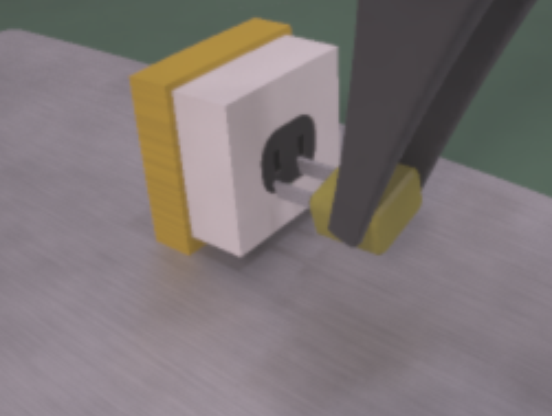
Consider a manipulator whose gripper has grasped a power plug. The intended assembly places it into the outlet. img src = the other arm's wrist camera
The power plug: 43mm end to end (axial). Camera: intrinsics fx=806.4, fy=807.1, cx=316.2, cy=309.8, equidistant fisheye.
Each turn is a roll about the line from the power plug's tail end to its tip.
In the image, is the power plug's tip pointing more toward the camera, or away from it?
away
